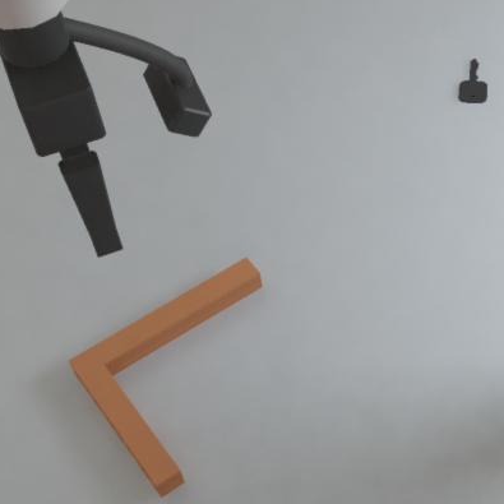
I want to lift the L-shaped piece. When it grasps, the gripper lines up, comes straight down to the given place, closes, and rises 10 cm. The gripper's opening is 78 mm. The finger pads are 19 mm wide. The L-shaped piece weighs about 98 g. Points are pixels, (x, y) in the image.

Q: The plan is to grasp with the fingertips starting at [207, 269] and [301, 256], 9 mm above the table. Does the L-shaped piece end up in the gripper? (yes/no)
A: no
